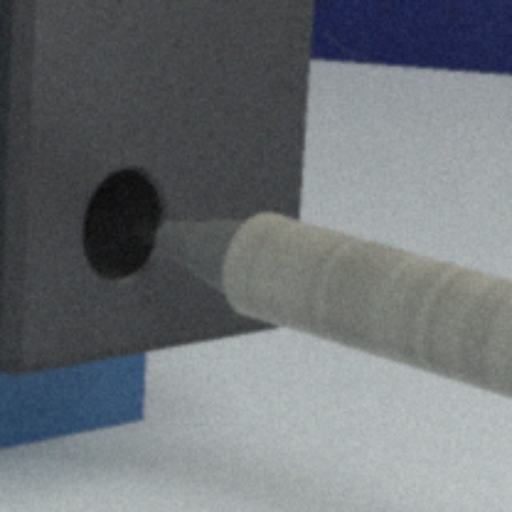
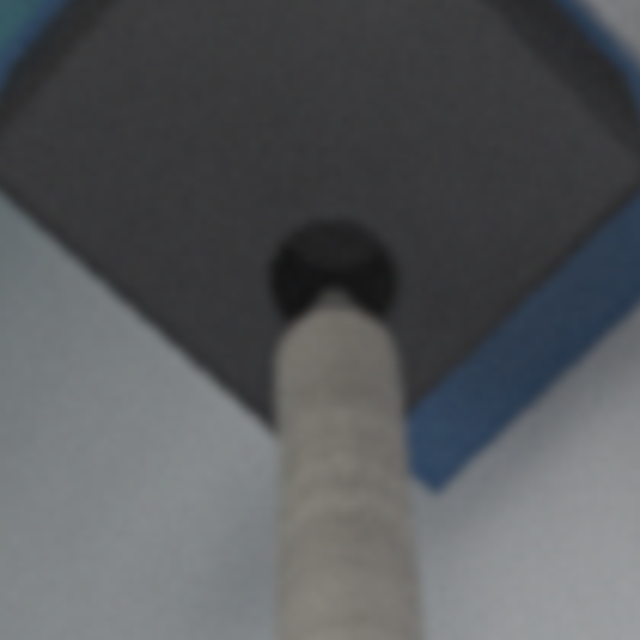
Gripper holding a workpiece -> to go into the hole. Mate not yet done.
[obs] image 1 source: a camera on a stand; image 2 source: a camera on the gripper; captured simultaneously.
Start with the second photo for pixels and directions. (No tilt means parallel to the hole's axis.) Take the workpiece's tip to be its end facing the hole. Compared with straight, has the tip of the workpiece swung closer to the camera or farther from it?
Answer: closer
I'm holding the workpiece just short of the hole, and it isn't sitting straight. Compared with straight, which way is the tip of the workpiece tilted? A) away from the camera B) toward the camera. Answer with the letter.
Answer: B
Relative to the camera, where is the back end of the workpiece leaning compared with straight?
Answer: Away from the camera
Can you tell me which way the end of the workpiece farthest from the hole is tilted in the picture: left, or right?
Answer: Right
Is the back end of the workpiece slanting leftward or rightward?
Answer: It slants rightward.
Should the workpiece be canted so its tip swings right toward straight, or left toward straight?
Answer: Right
